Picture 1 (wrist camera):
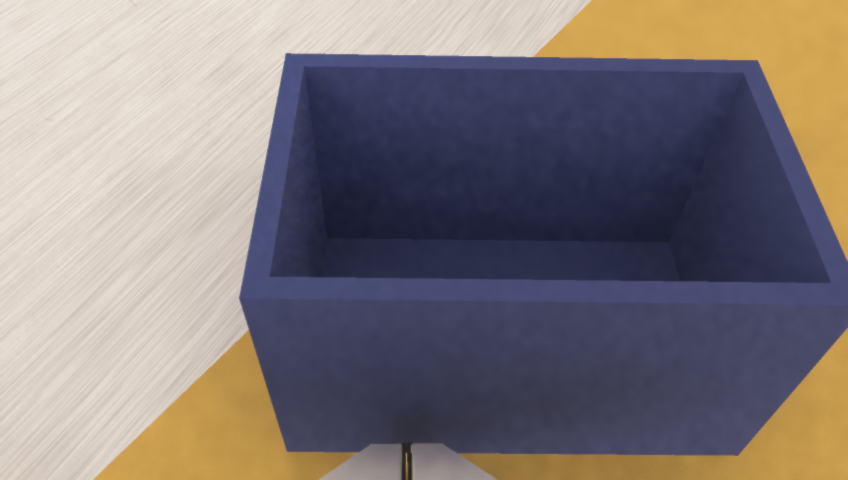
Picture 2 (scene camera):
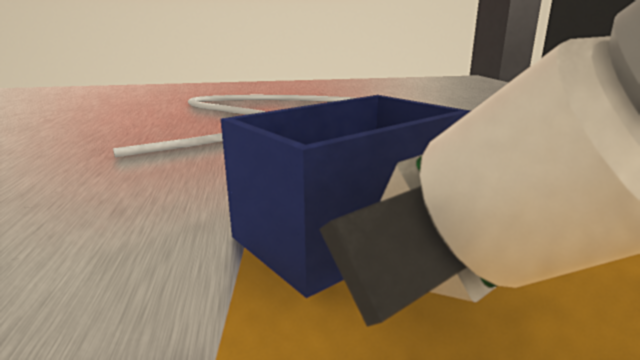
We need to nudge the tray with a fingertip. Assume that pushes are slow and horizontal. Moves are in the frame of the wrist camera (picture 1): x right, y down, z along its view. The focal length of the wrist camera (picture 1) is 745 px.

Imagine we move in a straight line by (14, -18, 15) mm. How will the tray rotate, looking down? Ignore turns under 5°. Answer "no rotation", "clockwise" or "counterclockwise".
no rotation
